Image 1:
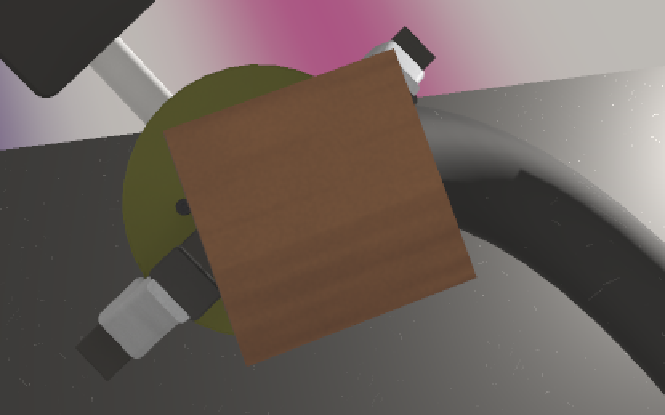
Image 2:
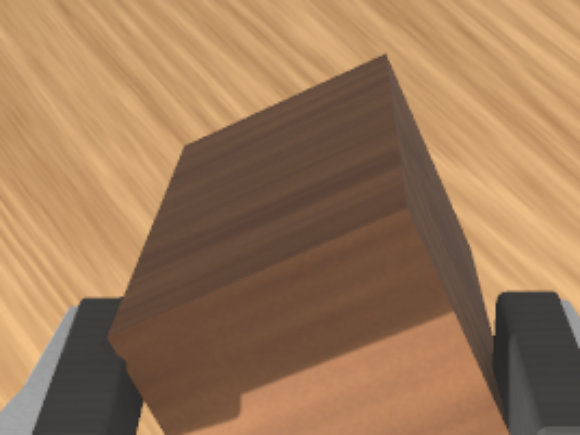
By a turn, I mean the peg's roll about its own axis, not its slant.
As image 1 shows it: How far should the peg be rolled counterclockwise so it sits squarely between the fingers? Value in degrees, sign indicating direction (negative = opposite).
24
